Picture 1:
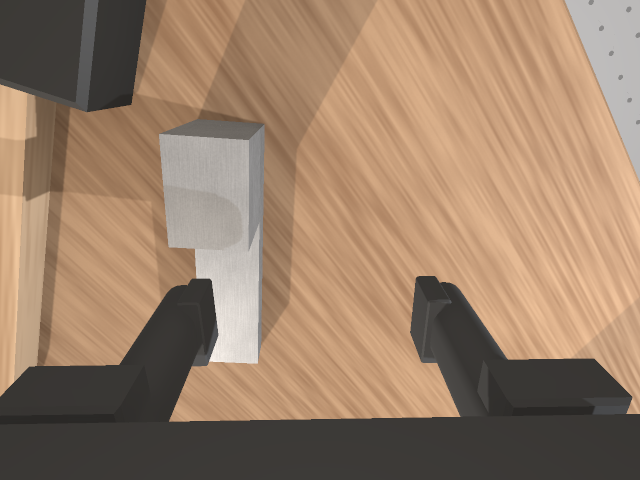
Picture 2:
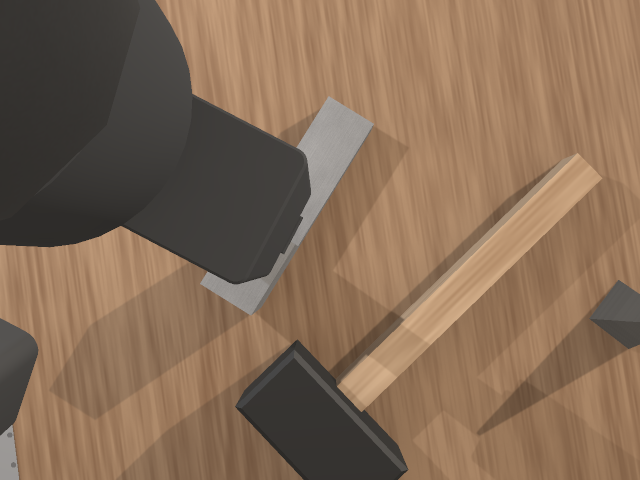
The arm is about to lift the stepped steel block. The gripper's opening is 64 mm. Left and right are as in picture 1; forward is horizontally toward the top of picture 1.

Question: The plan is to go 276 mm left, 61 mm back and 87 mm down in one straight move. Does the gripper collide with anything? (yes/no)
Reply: yes
